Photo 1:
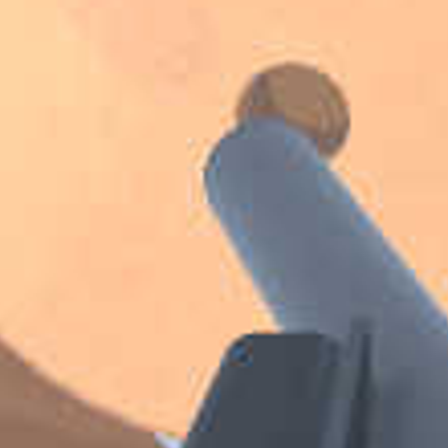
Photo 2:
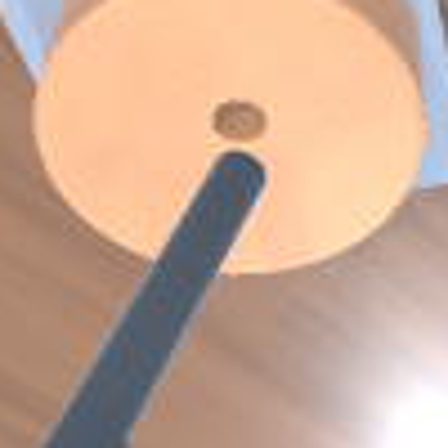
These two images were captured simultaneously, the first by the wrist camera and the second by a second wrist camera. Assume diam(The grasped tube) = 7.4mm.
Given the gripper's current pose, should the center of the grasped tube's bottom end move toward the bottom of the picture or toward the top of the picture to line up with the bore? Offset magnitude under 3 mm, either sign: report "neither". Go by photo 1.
neither
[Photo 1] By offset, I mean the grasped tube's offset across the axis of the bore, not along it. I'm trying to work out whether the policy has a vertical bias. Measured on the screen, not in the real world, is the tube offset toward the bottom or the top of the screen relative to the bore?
Bottom
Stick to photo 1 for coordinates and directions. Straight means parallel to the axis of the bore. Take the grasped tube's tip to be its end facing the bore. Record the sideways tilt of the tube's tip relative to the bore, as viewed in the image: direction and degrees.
Left, 16°
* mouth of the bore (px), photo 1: (291, 120)
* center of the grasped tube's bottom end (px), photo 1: (262, 177)
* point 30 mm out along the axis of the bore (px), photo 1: (221, 224)
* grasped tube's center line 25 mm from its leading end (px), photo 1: (329, 276)
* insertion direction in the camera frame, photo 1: [-0.02, -0.10, 0.99]
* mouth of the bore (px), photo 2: (239, 122)
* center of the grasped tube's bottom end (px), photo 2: (239, 174)
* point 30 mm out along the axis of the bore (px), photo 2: (222, 281)
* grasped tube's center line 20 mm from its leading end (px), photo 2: (188, 263)
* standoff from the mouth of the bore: 0.012 m
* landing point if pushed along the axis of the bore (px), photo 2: (245, 117)
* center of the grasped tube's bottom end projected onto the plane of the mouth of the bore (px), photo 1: (287, 140)
